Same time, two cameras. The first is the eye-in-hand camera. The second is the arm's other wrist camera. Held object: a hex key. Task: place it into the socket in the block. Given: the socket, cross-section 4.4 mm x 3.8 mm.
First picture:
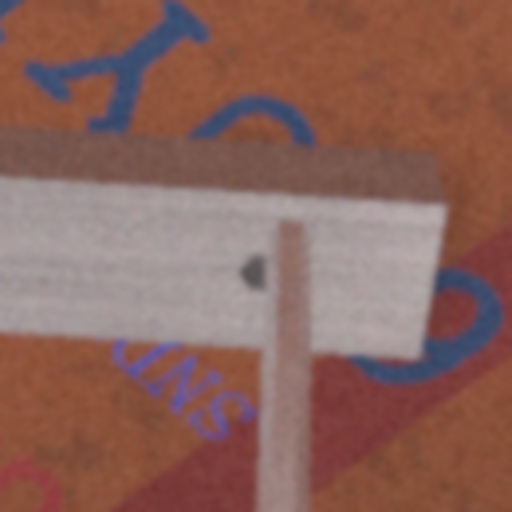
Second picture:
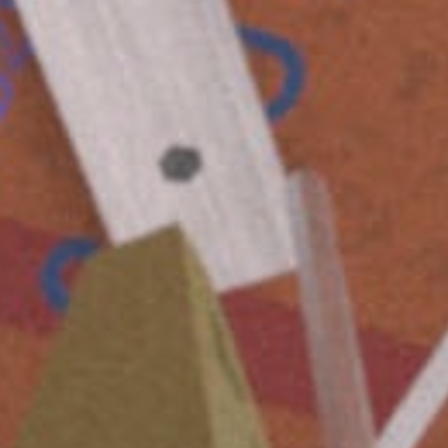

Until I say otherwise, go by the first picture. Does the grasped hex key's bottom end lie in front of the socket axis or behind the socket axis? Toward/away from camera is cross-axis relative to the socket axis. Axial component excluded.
in front

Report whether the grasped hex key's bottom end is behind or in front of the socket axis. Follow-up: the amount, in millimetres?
in front, 9.7 mm

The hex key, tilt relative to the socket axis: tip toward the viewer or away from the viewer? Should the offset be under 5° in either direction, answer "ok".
ok

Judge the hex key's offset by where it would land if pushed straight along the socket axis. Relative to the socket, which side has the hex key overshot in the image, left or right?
Right

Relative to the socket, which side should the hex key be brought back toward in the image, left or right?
Left

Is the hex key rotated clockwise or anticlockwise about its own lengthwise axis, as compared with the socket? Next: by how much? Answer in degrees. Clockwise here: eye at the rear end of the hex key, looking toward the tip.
anticlockwise, 6°

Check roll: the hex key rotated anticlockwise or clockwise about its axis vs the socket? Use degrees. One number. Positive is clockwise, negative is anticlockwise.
-6

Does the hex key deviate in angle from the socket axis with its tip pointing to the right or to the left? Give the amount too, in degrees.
right, 6°

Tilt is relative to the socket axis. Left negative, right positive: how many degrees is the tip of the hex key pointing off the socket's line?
6°
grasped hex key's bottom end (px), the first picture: (289, 234)
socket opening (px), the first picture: (263, 272)
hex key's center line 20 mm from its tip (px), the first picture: (285, 389)
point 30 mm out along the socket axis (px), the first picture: (293, 496)
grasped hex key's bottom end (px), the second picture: (304, 185)
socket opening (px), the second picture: (180, 164)
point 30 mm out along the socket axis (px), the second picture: (220, 370)
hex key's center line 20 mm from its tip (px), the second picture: (326, 309)
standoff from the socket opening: 8.6 mm
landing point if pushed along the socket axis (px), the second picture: (290, 133)
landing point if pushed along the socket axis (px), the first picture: (281, 178)

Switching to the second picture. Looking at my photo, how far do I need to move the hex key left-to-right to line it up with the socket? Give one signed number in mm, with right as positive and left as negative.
-10.0 mm
